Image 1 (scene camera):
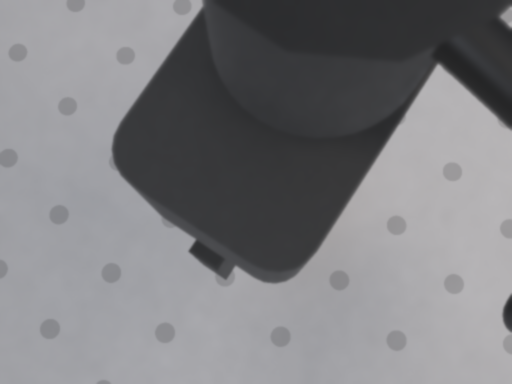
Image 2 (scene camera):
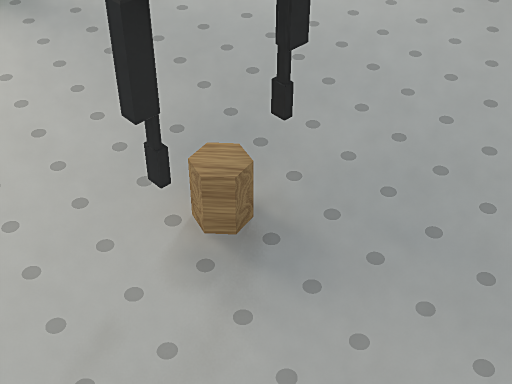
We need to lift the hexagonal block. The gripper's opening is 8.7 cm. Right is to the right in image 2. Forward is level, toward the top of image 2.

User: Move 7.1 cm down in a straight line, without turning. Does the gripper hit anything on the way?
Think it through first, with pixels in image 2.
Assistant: Path of the gripper's tip: (224, 146) to (227, 234)
Height above the table: 5.3 cm to -1.8 cm
After 5.5 cm, a finger hits the table at (270, 181).
Answer: Yes.
